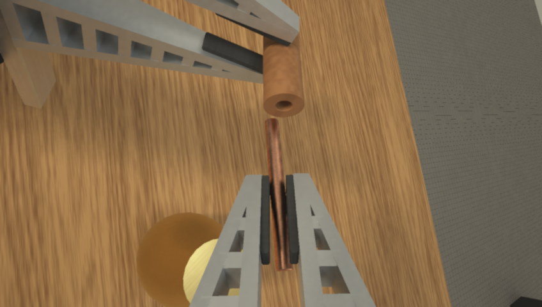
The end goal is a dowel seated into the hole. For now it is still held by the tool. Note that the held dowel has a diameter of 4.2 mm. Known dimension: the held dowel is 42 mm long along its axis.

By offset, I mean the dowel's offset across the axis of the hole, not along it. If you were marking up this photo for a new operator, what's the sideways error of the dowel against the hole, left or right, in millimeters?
Left, 3.7 mm
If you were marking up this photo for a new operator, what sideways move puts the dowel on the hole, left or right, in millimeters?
Right, 3.7 mm
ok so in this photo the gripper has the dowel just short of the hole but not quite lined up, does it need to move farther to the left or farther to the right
farther to the right
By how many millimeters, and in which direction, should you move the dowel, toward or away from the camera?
7.3 mm toward the camera
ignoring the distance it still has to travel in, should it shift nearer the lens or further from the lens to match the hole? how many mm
nearer the lens, 7.3 mm
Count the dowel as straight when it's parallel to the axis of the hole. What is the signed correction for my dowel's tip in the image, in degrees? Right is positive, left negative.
3°
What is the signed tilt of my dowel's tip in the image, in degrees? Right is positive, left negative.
-3°
